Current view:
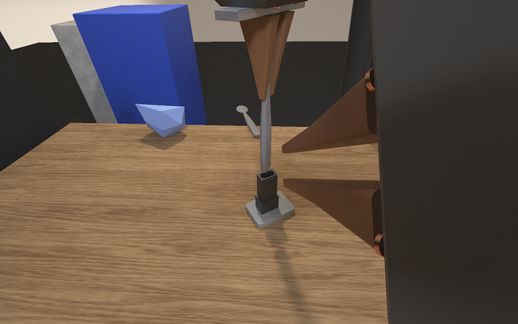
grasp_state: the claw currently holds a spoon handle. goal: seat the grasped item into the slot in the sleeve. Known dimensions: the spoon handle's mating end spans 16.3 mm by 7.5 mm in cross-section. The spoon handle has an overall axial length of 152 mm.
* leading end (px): (265, 170)
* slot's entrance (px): (267, 174)
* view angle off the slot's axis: 49°
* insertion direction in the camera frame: [0.02, 0.79, 0.61]
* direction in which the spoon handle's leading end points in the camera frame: [0.01, 0.79, 0.61]
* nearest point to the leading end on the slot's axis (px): (267, 167)
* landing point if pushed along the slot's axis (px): (265, 177)

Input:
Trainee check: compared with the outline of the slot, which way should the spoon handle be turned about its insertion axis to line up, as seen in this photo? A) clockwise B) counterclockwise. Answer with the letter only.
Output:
A

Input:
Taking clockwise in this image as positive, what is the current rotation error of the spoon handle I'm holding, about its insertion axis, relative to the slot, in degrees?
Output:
-30°

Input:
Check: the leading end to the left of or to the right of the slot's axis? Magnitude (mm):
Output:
1.8 mm left

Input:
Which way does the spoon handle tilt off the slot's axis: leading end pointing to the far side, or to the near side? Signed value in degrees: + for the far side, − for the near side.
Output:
0
